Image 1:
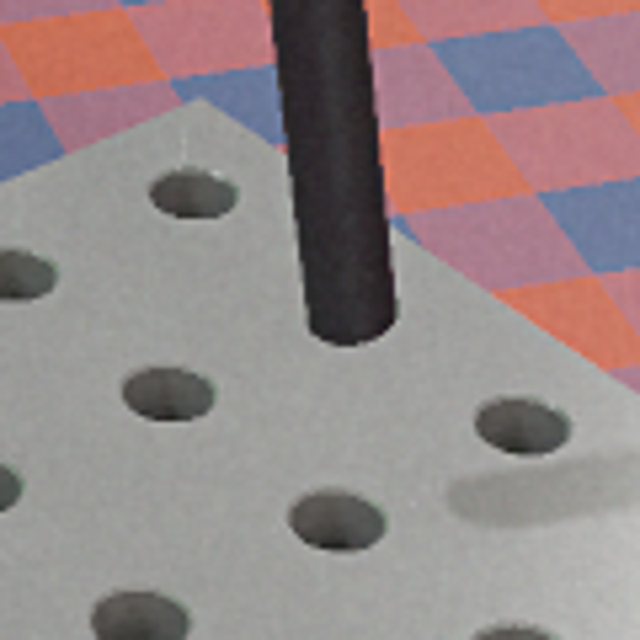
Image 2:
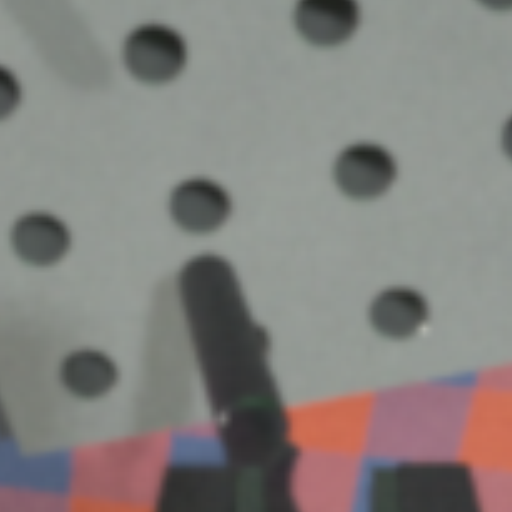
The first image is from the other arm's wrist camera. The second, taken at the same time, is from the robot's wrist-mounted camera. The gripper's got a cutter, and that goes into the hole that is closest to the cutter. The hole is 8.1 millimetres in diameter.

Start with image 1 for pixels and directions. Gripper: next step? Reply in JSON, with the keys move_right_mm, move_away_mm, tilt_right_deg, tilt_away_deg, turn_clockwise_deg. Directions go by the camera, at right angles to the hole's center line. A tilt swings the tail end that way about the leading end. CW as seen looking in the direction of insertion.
{"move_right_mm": 0.9, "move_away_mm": -1.7, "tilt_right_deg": 13, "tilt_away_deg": -4, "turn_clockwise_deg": 0}
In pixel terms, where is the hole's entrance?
x=337, y=518
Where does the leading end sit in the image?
x=353, y=327
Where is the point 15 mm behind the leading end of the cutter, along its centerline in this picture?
x=334, y=161
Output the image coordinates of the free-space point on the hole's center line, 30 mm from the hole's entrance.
x=380, y=218
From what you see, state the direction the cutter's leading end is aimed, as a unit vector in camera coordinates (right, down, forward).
[0.18, 0.73, 0.66]
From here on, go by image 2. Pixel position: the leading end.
x=206, y=279
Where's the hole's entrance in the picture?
x=199, y=207
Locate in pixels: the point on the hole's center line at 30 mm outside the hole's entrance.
x=184, y=330
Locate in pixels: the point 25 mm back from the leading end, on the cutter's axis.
x=234, y=367
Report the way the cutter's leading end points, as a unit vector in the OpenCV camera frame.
[-0.19, -0.35, 0.92]
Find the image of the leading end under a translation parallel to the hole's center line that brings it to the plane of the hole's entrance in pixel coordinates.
x=214, y=208
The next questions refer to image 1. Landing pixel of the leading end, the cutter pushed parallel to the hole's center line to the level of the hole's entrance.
x=328, y=505
